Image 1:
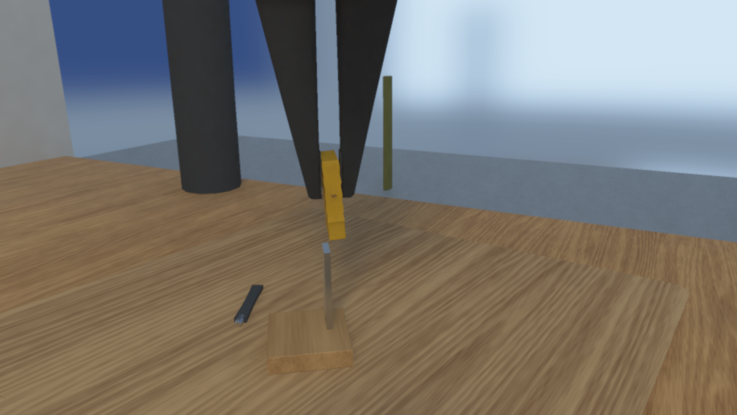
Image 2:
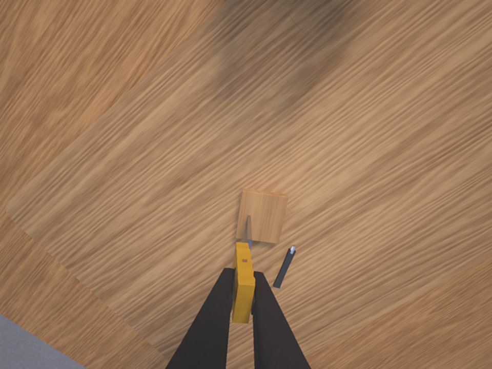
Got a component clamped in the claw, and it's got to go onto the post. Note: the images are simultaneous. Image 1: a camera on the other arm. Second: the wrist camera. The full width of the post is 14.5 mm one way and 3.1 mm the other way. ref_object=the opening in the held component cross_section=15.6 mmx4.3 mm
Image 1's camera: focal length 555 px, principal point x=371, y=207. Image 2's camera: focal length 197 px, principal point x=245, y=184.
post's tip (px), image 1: x=326, y=247
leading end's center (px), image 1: x=335, y=232
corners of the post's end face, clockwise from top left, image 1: x=321, y=243, x=327, y=242, x=330, y=252, x=324, y=253
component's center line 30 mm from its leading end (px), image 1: x=330, y=174
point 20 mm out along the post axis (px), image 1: x=324, y=208
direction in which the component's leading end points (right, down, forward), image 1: [0.07, 0.94, 0.33]
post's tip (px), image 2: x=248, y=248
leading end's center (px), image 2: x=240, y=256
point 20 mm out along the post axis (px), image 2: x=248, y=268
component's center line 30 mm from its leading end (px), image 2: x=242, y=289
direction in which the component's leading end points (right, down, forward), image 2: [-0.07, -0.21, 0.98]
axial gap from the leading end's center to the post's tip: 7.2 mm
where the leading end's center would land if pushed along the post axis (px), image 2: x=240, y=249
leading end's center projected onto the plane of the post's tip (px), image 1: x=336, y=246
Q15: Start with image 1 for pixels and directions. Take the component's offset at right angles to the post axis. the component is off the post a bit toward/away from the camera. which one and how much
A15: away, 1.8 mm
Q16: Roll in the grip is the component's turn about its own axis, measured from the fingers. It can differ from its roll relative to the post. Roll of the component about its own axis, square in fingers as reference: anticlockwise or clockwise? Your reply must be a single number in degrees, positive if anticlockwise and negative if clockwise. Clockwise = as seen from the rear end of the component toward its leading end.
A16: 0
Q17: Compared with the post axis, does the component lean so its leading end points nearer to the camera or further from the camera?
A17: further
